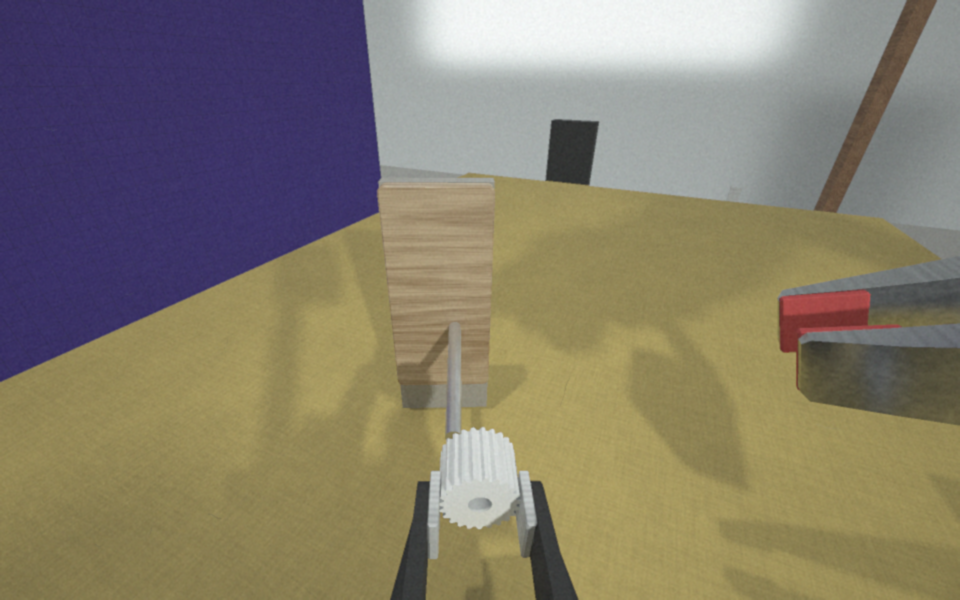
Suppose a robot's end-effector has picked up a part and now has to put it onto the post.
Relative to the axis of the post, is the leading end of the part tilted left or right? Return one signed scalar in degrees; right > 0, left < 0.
0

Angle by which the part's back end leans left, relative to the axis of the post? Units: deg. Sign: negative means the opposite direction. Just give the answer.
0

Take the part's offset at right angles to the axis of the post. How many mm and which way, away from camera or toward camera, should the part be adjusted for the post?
14 mm away from the camera.
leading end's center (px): (477, 453)
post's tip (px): (453, 437)
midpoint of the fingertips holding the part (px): (478, 487)
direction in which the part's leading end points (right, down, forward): [-0.04, -0.49, 0.87]
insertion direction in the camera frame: [-0.04, -0.49, 0.87]

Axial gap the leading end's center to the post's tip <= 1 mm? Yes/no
no
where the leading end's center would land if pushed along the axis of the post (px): (475, 406)
